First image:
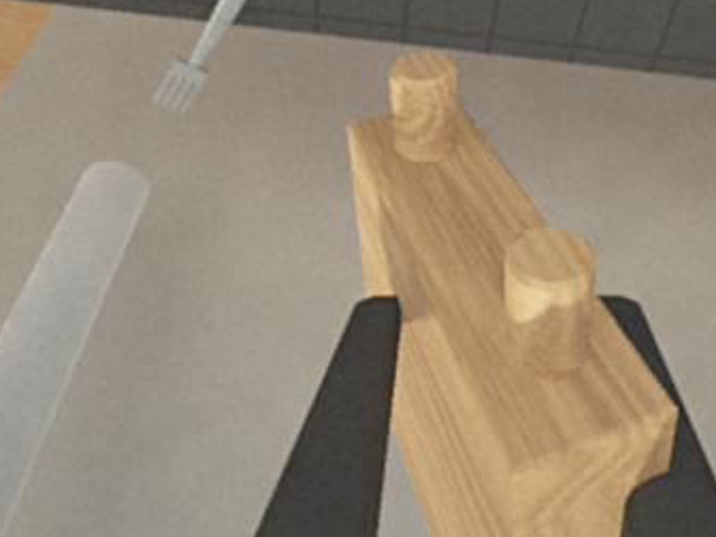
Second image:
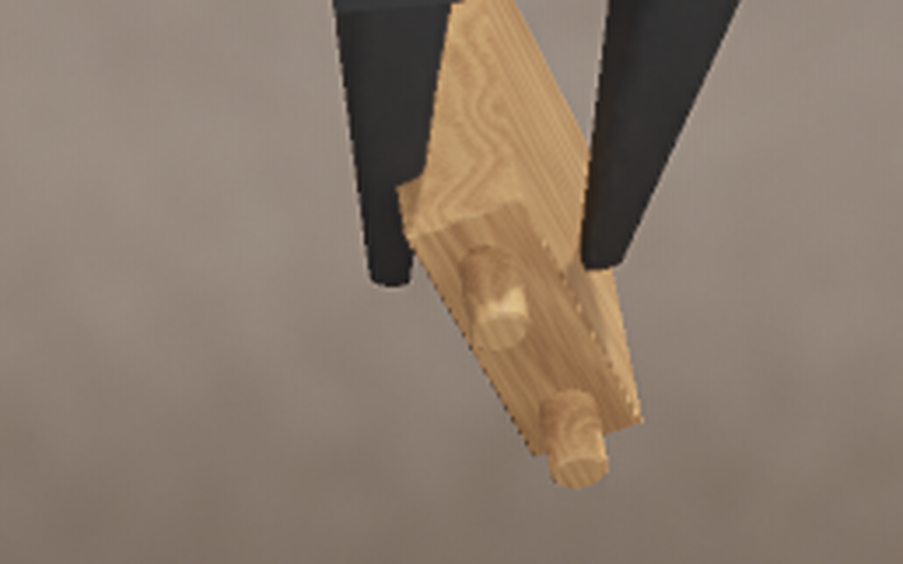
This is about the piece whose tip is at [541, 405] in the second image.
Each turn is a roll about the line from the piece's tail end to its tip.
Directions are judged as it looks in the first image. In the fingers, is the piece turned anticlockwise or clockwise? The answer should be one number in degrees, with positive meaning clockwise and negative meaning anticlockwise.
-23
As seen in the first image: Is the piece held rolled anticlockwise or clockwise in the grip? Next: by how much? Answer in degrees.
anticlockwise, 23°
